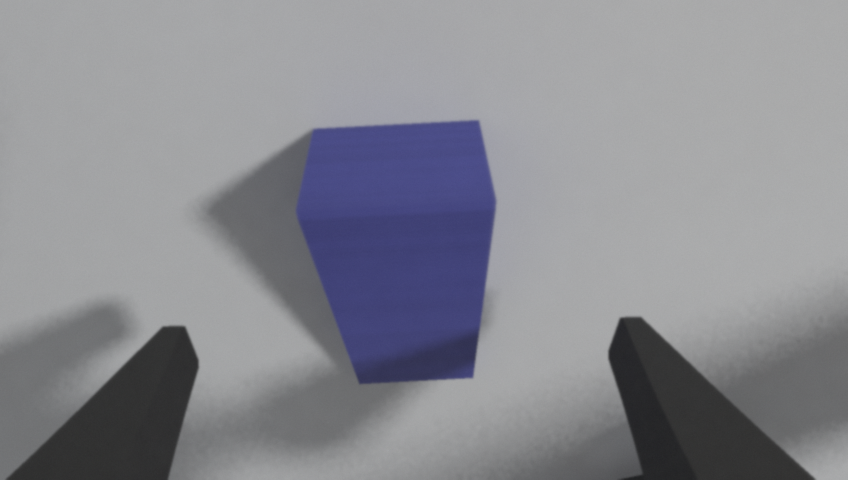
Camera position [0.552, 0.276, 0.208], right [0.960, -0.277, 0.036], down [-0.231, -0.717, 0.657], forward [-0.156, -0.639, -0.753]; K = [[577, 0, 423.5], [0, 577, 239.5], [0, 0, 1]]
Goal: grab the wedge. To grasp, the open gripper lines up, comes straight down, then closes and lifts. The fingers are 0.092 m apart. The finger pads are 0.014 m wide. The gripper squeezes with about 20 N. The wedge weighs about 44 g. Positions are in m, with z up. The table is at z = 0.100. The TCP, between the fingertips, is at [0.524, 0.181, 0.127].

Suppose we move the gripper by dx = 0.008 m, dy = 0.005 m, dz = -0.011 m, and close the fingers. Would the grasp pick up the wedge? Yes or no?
Yes
